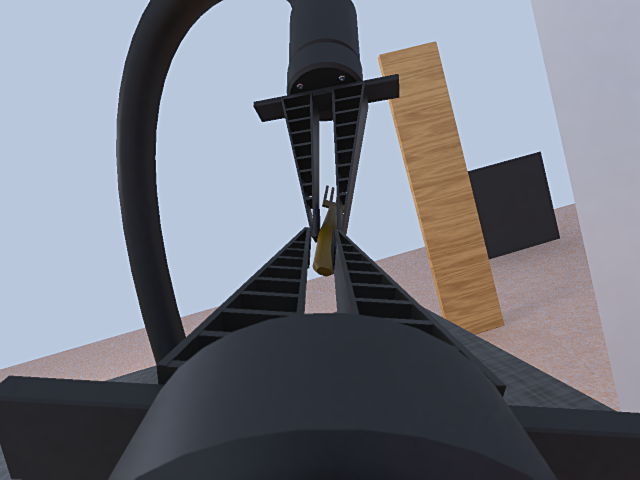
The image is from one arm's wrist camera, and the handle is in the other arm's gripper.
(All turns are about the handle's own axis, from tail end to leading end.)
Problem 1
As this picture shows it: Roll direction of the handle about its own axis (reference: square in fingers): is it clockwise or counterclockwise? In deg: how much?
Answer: 26° clockwise
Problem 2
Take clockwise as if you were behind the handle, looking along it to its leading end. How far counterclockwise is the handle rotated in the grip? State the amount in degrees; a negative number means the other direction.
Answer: 26
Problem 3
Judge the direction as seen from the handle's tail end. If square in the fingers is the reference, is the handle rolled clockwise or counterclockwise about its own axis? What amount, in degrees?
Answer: 26° counterclockwise
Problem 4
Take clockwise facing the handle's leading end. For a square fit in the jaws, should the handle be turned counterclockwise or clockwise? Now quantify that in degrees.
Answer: 26° counterclockwise
